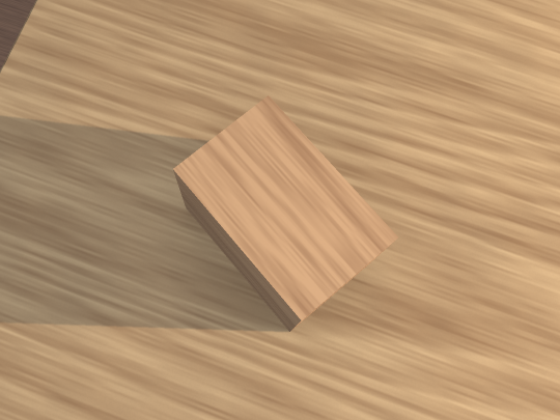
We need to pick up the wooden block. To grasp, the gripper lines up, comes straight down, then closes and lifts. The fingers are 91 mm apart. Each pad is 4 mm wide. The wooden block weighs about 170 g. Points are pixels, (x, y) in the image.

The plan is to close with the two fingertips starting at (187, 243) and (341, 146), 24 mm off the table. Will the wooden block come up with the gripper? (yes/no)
yes
